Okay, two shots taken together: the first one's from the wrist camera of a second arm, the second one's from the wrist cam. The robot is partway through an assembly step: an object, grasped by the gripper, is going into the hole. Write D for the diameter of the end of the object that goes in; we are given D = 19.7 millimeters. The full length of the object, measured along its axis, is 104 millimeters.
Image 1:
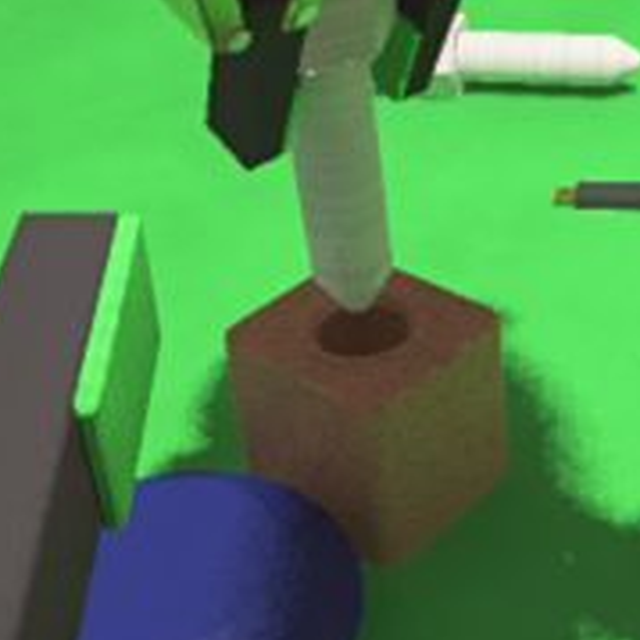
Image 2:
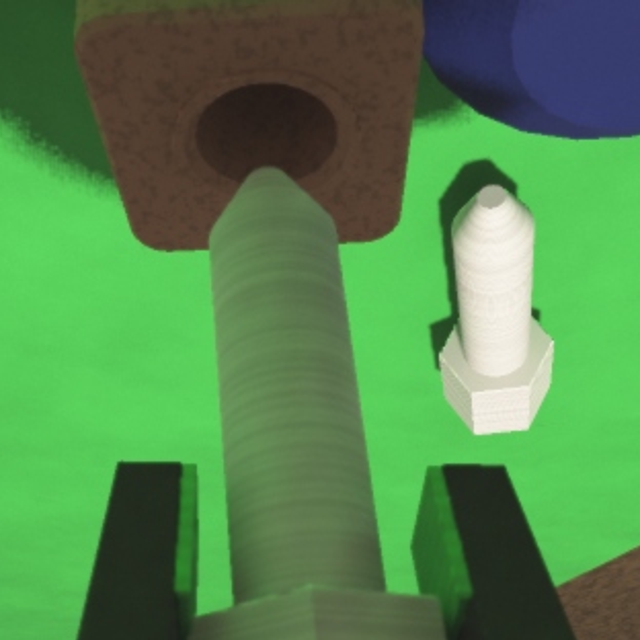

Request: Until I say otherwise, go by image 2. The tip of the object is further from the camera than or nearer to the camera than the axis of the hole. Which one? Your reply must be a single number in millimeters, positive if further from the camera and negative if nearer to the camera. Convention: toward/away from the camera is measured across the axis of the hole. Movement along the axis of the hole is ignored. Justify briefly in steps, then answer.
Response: Image 2: tip at (266, 182), hole at (266, 147)
Image 1: tip at (357, 302), hole at (362, 325)
Let g be the gap along the axis, d the offset away from image 2's camera, and s the offset to the right in image 2
s ≈ 0.0 mm
In image 2 it looks 5.2 mm out along the axis: 0.75 g + 0.66 d = 5.2
In image 1 it looks -0.5 mm across the axis (right is positive): -0.63 d - 0.78 s = -0.5
Solving: g = 6.2 mm, d = 0.8 mm
=> 0.8
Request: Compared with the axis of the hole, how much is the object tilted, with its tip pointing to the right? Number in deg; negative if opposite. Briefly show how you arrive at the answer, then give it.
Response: Tip at (266, 182)
50 mm back along its center line: (295, 463)
If it were straight, that would be at (269, 474)
The difference has a component of 26.4 px to the right
At about 7.24 px/mm, that's 26.4 / 7.24 = 3.6 mm
Its back end leans asin(3.6 / 50) = 4° that way, so its tip points to the left
=> -4
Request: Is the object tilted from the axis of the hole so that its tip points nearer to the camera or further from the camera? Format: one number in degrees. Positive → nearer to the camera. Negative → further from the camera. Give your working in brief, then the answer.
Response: If it were straight, the object would be seen about 51° from end-on
It's seen about 47° from end-on
Its back end leans 51 - 47 = 4° nearer to the camera, so its tip points further from the camera
=> -4
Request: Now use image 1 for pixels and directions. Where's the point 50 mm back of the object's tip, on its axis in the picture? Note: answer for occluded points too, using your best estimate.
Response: (332, 127)
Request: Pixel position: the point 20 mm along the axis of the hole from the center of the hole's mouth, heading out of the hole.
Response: (354, 255)
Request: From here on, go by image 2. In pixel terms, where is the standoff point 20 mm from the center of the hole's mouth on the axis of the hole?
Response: (267, 252)
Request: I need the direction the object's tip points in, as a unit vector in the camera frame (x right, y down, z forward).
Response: [-0.07, -0.91, 0.41]
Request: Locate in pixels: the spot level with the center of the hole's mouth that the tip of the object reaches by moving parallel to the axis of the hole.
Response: (266, 150)
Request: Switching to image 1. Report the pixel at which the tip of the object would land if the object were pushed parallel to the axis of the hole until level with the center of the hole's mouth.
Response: (360, 323)
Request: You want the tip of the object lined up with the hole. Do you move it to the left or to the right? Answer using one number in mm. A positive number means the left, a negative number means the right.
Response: -0.5
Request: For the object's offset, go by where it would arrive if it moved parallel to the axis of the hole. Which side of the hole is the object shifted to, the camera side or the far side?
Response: The far side, 0.7 mm.
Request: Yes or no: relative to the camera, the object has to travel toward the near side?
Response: Yes
